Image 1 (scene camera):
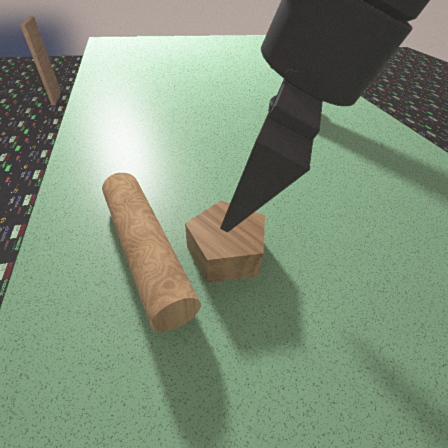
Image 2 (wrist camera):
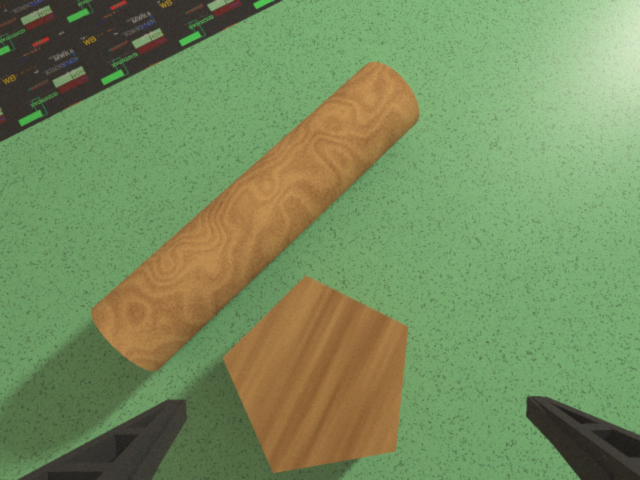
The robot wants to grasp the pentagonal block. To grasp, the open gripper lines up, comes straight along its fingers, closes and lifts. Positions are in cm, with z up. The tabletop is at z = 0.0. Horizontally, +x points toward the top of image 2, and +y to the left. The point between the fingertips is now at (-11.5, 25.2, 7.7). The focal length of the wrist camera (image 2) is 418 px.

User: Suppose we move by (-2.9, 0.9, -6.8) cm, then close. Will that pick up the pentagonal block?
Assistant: No
